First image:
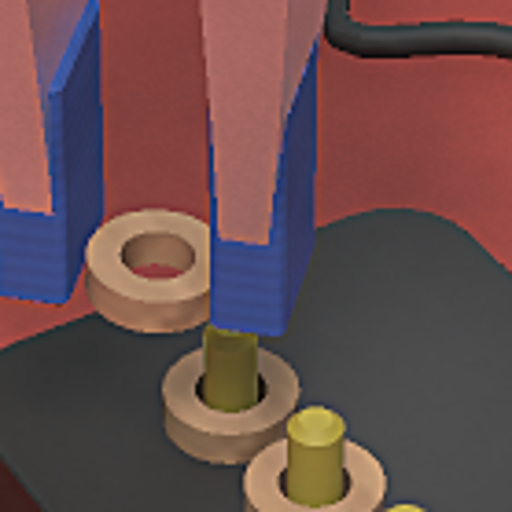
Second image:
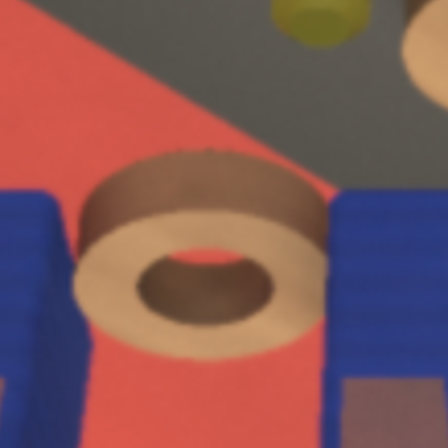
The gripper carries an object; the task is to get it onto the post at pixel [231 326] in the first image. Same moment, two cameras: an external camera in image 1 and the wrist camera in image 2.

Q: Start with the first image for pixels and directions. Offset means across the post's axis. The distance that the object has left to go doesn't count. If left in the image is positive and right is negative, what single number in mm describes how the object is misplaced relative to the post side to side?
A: +8.6 mm
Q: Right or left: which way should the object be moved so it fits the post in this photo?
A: right
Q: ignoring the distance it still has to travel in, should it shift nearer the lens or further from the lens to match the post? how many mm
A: further from the lens, 5.3 mm
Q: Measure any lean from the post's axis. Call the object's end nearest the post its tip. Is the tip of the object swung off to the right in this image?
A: No.
